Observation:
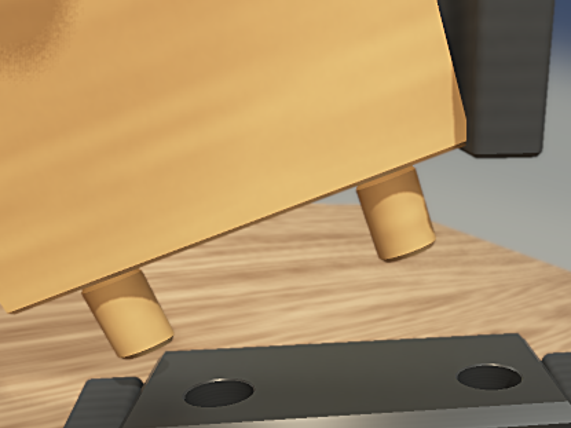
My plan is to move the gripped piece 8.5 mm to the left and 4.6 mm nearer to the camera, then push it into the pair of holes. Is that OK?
Not yet. That move goes the wrong way. Swing the gripped piece's tail end 17 degrees to the right and 7 degrees nearer to the camera, pivoting on its leading end. Shift the gripped piece 8.5 mm to the right and 4.6 mm nearer to the camera. Then push it straight in.
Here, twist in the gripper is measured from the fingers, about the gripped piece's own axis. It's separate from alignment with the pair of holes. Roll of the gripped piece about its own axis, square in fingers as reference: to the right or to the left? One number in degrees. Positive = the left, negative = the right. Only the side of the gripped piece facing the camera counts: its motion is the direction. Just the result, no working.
1
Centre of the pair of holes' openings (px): (357, 383)
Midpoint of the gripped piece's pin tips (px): (277, 301)
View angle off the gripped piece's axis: 82 degrees
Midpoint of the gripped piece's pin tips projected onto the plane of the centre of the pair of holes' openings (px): (287, 374)
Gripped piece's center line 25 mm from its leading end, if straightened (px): (243, 46)
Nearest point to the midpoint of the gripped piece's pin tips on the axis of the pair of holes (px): (351, 309)
